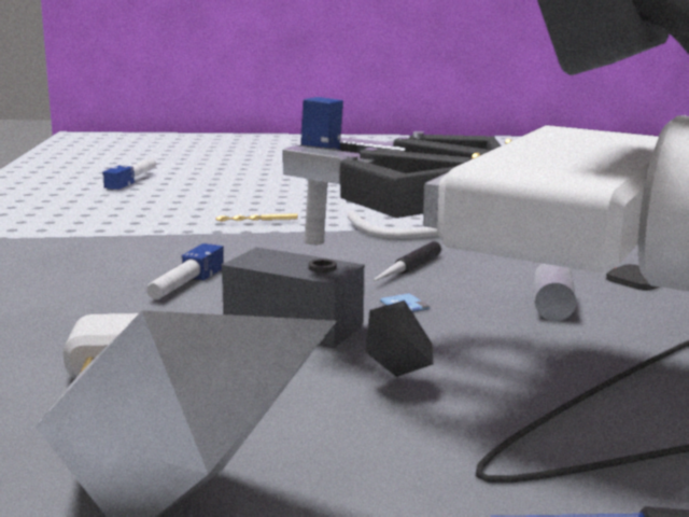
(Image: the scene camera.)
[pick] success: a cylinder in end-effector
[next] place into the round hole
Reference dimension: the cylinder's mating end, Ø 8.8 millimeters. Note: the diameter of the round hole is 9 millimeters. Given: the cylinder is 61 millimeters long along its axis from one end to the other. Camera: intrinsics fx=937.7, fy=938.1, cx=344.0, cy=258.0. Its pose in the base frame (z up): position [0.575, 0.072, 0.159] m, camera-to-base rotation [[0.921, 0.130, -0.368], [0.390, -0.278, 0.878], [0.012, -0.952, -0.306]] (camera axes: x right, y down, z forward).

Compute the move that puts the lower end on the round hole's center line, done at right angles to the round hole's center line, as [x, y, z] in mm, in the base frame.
[1.0, 6.8, 0.0]

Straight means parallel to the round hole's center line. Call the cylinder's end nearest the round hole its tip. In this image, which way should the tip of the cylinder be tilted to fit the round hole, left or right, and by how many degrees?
Right, 3.6 degrees

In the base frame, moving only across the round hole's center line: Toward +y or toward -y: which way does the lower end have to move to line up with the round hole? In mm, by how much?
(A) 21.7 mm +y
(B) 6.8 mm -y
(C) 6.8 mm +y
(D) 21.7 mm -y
C

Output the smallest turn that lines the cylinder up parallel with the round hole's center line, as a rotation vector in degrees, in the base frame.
[3, -3, 0]

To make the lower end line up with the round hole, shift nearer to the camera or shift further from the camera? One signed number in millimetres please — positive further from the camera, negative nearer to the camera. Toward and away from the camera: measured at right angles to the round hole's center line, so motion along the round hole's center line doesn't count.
+5.8

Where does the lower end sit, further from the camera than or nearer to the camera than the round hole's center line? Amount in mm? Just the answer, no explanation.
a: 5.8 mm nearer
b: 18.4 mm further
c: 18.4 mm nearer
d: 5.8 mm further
a

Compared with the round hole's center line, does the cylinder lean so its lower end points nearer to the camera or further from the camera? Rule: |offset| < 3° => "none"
none

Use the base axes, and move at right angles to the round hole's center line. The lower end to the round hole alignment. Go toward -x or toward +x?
+x

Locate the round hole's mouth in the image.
(322, 262)

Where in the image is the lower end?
(313, 242)

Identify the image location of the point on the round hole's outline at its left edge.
(312, 262)

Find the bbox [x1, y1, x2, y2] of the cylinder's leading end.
[304, 240, 323, 245]

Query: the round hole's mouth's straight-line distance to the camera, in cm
40.9 cm

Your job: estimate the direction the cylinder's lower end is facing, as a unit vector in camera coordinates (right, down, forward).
[-0.07, 0.96, 0.28]

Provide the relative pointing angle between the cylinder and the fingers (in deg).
87.8

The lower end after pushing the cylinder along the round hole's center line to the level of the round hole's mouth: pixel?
(313, 267)

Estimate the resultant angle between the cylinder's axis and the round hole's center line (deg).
3.9
